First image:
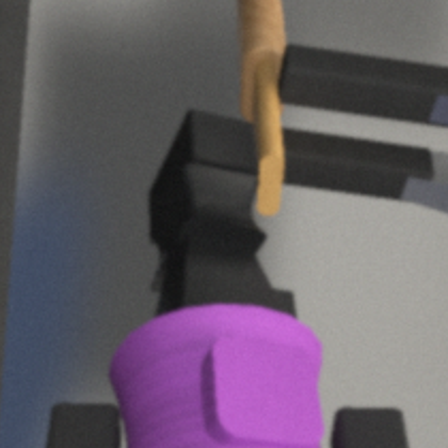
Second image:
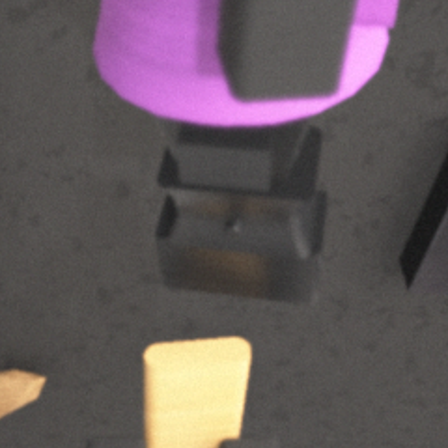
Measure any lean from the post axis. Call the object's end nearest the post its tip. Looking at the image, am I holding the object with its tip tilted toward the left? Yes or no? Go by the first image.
Yes
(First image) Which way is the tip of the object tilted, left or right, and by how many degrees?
Left, 3.5 degrees
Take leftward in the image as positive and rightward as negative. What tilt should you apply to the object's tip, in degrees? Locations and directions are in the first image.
-3.5°
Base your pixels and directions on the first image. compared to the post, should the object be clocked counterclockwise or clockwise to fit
counterclockwise
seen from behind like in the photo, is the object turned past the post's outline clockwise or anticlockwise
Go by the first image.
clockwise
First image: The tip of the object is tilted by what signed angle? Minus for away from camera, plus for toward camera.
+6.7°
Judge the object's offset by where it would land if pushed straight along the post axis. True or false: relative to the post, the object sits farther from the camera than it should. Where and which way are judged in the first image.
False
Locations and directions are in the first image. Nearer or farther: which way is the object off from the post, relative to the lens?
Nearer
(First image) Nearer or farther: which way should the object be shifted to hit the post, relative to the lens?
Farther
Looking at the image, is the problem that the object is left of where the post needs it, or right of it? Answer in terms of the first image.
It's left of it.
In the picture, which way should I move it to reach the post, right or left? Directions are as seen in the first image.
right
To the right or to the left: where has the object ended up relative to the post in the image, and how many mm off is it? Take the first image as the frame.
To the left, 13 mm
